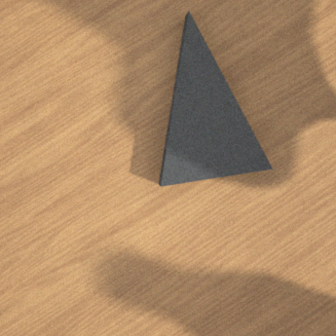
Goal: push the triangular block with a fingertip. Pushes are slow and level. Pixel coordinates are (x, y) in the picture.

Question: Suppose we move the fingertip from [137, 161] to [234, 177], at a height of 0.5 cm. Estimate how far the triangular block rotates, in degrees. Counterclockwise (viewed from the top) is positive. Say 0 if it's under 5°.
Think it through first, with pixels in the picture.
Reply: In the picture, it goes mostly right.
The center of mass is at [205, 121].
The push's line passes below the center of mass.
Pushing right, below the center of mass, turns it counterclockwise.
Answer: 55
